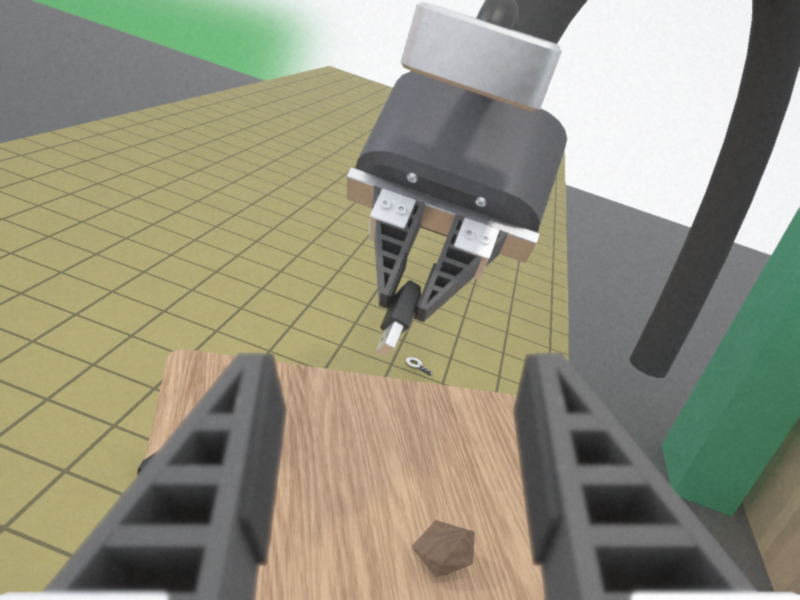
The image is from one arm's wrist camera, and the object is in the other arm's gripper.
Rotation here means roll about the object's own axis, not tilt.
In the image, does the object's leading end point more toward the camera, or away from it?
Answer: toward
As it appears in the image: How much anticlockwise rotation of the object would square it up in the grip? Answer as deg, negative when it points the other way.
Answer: 19
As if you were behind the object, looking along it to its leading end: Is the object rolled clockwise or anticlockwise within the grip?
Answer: anticlockwise
